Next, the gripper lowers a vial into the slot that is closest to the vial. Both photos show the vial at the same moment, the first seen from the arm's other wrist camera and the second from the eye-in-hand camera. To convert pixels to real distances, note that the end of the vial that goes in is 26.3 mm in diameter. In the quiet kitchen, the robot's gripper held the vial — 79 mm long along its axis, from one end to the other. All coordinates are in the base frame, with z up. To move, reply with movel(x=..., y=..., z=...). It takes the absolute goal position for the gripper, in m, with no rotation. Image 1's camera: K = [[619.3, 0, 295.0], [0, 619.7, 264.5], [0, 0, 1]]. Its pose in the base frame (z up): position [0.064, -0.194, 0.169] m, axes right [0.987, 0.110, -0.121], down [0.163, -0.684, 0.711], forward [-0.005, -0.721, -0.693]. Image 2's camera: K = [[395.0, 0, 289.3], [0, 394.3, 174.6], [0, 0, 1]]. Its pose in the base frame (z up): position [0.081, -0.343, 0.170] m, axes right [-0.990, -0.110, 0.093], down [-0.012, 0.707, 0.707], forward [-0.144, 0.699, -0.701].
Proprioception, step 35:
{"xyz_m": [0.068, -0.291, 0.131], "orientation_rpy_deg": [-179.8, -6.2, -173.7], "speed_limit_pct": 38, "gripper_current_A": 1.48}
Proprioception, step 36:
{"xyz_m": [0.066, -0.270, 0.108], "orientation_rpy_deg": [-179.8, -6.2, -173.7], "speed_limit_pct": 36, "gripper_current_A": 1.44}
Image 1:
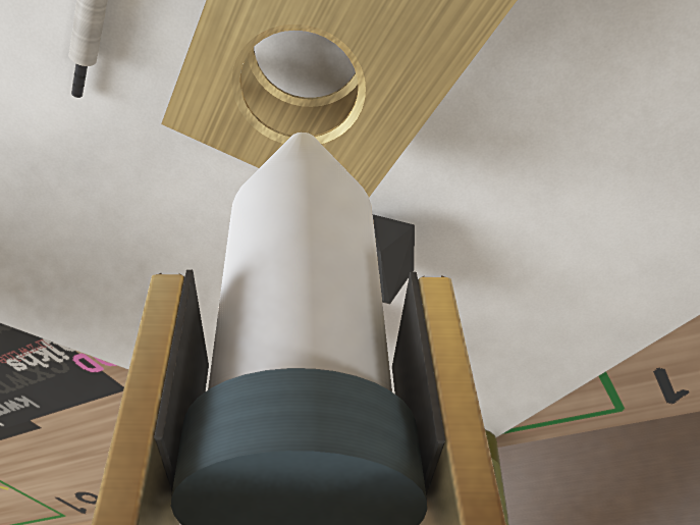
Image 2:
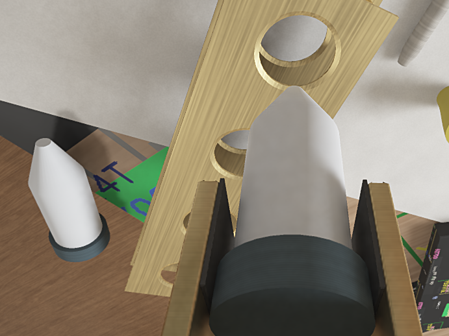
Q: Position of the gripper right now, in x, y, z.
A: [0.066, -0.270, 0.108]

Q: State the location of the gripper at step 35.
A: [0.068, -0.291, 0.131]
